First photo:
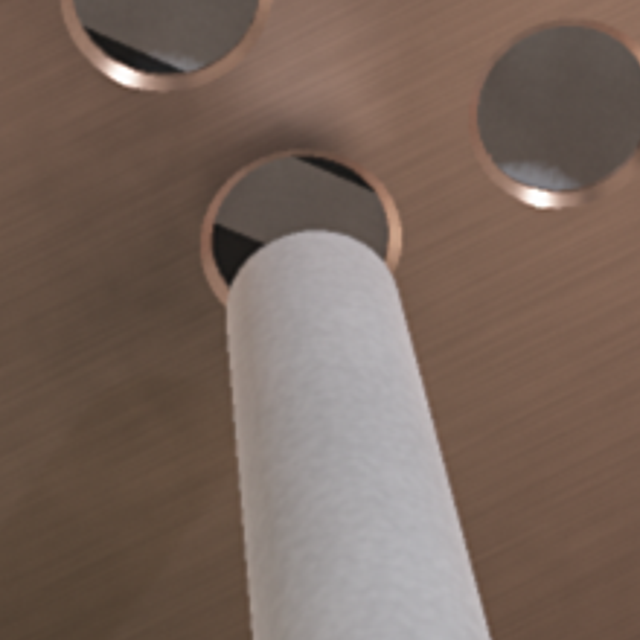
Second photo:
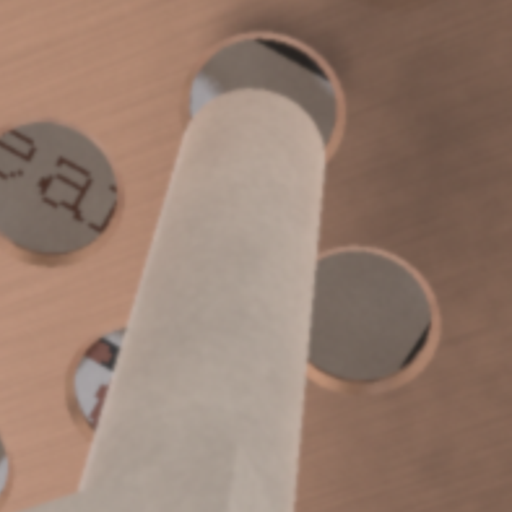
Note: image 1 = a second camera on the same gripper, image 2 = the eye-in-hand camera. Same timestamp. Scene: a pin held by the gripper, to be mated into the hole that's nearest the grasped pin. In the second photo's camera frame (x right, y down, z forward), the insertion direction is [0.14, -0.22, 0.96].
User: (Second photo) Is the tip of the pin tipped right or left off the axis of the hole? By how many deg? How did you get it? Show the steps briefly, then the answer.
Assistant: Tip at (252, 156)
50 mm back along its center line: (195, 457)
If it were straight, that would be at (193, 455)
The difference has a component of 1.6 px right
At about 15.65 px/mm, that's 1.6 / 15.65 = 0.1 mm
Its back end leans asin(0.1 / 50) = 0° that way
=> 0 degrees
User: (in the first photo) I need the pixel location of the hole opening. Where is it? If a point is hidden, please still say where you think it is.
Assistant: (301, 243)
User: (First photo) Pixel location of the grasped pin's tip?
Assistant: (313, 311)
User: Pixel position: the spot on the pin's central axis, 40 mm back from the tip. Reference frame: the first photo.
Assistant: (364, 609)
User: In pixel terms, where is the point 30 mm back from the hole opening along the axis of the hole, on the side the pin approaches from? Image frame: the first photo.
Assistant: (333, 421)
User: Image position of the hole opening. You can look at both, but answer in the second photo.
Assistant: (262, 111)
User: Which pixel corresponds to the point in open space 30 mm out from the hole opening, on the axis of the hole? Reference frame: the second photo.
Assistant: (236, 243)
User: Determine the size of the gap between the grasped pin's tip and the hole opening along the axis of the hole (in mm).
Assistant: 12.2 mm
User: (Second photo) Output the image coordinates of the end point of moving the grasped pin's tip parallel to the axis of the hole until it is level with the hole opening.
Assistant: (262, 108)
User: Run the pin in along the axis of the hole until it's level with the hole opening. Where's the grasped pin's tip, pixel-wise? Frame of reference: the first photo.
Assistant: (301, 246)
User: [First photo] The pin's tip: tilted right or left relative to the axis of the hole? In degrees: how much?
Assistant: 0 degrees
